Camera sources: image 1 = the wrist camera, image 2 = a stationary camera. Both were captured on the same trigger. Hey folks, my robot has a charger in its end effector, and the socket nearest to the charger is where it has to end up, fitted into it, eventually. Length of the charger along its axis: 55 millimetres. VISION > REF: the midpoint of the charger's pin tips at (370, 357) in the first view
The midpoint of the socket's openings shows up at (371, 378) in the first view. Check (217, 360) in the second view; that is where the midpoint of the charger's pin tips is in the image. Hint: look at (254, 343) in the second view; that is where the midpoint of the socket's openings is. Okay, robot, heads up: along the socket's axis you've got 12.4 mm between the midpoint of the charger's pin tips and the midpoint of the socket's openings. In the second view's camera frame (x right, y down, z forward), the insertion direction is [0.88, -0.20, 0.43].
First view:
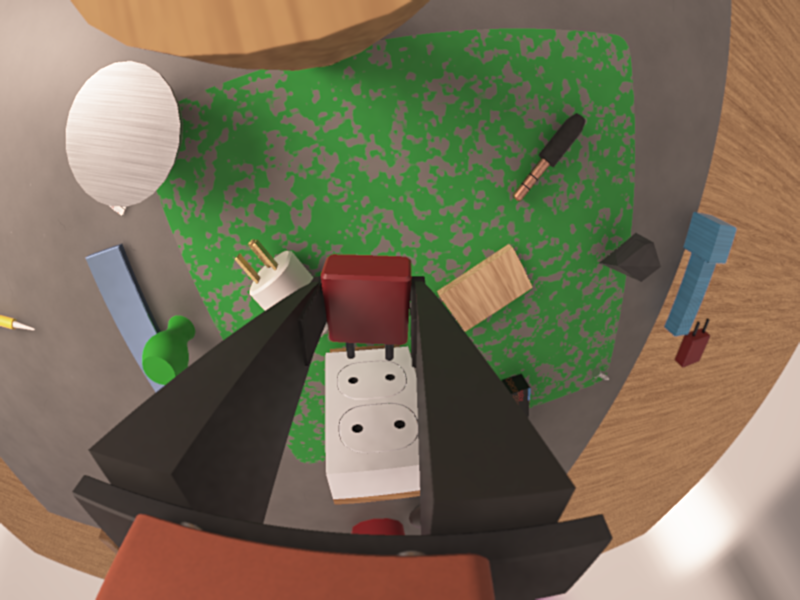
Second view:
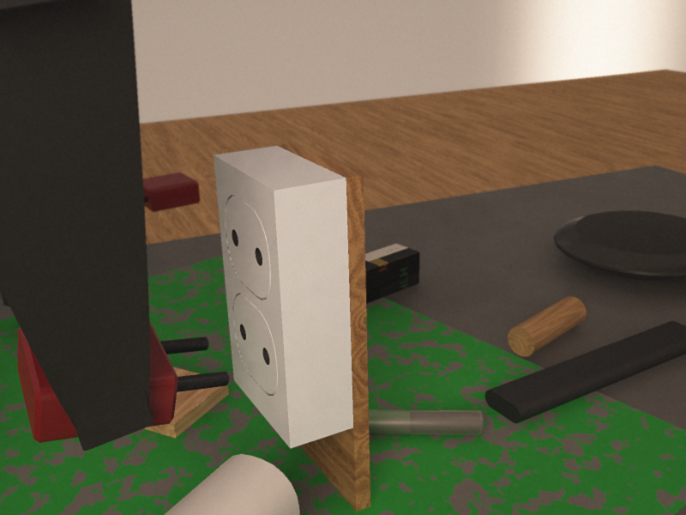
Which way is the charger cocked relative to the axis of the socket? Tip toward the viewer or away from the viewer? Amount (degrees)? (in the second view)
Away, 4.6°
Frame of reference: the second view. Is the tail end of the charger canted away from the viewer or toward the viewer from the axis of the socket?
Toward
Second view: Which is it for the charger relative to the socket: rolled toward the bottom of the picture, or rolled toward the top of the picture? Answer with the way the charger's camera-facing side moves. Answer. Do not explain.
Down
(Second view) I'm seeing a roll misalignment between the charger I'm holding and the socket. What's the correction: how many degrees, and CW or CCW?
9.6° CCW
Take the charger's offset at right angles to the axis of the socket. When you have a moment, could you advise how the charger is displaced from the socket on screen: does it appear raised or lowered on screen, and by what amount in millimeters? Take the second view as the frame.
Lowered, 2 mm
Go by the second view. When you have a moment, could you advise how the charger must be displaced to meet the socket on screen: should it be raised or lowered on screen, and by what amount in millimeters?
Raised, 2 mm
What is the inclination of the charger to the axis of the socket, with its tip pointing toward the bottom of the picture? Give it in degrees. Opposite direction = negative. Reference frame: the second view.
+8.1
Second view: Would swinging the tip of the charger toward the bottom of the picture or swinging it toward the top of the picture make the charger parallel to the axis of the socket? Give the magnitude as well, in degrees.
Up, 8.1°
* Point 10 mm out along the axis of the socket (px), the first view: (370, 364)
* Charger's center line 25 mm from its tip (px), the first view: (368, 320)
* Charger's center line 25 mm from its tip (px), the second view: (135, 369)
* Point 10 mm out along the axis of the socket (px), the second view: (223, 351)
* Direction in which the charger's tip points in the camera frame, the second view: [0.87, -0.04, 0.48]
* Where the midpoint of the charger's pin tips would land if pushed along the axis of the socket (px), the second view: (254, 350)
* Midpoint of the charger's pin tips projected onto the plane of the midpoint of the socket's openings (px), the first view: (371, 376)
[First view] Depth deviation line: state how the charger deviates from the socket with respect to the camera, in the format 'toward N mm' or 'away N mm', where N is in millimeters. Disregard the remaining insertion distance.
away 2 mm
